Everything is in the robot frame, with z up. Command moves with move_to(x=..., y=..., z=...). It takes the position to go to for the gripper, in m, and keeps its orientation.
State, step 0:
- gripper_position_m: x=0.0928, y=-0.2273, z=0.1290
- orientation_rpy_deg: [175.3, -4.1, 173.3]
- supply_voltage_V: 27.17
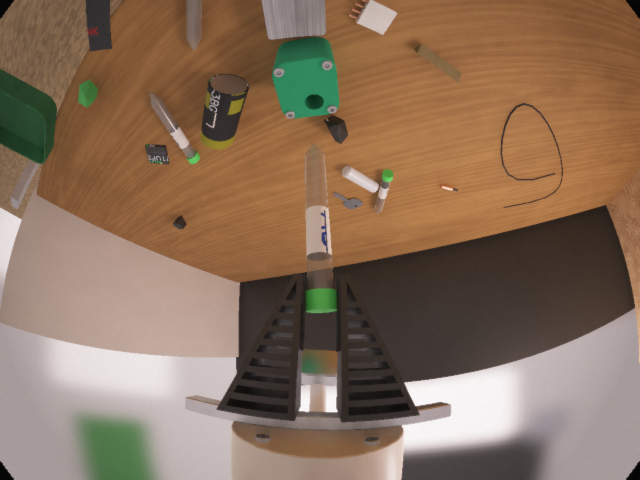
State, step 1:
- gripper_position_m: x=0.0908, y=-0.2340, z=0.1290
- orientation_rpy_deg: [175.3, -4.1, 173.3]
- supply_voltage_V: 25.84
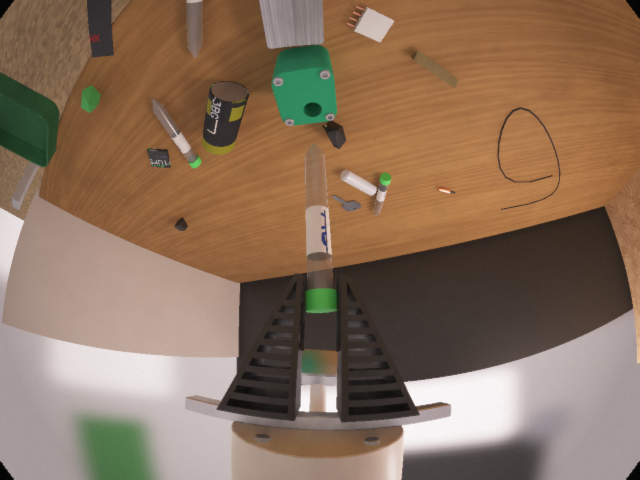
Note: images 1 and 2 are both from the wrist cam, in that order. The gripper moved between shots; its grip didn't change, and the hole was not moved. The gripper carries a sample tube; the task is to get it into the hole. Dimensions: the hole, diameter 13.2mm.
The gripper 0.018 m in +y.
move_to(x=0.0908, y=-0.2160, z=0.1290)
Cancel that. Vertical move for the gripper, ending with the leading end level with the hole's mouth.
move_to(x=0.0908, y=-0.2340, z=0.0922)
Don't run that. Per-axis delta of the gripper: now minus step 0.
x=-0.0020, y=-0.0067, z=0.0000
